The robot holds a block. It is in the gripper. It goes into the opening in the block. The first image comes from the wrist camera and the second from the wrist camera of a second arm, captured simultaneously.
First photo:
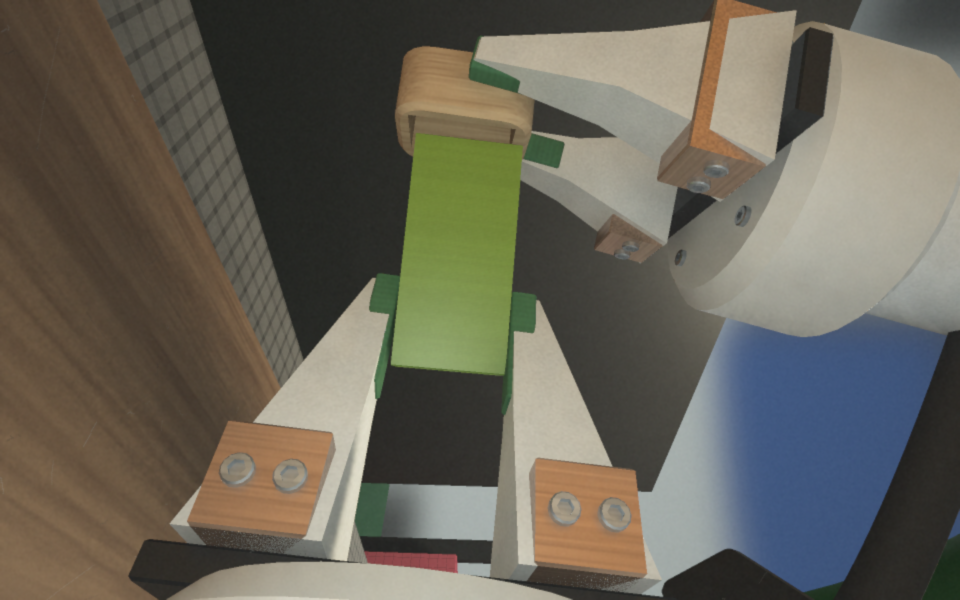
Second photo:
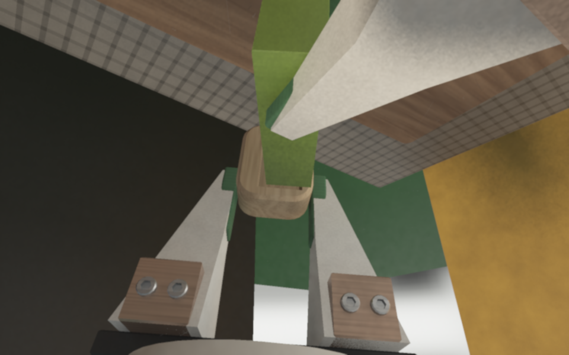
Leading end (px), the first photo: (467, 152)
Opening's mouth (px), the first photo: (460, 139)
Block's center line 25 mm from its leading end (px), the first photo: (458, 246)
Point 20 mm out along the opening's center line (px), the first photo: (452, 209)
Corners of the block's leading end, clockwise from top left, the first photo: (416, 132), (523, 145), (513, 169), (417, 158)
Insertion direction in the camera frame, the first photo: [0.11, -0.97, 0.22]
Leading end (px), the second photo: (291, 156)
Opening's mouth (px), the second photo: (281, 158)
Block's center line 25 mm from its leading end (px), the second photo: (292, 109)
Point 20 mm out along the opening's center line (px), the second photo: (285, 124)
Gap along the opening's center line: 5.2 mm
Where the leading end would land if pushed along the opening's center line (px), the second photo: (290, 164)
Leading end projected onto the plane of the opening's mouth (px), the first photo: (469, 133)
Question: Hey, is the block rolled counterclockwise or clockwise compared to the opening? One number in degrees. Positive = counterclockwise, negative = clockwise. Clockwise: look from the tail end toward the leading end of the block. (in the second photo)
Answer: -1
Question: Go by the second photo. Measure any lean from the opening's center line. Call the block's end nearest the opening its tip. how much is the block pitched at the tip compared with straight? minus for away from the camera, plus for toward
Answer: -2°
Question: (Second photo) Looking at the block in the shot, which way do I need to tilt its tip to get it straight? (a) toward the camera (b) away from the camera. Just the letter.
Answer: a
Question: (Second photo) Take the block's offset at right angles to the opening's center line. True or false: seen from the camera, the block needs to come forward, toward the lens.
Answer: False
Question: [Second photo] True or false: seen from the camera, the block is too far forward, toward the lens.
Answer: True
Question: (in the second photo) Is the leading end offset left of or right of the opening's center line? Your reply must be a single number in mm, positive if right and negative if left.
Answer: 3.5
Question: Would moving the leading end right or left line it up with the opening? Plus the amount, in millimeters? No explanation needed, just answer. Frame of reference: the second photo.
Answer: 3.5 mm left
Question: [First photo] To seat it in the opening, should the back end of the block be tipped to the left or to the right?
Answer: left
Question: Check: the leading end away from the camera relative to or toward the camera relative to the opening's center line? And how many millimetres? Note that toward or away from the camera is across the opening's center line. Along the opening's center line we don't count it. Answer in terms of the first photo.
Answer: 3.4 mm toward
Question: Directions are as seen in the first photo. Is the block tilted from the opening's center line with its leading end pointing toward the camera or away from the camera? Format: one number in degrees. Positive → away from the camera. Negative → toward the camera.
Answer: -4
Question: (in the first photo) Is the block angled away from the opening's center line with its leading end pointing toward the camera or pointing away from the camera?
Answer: Toward
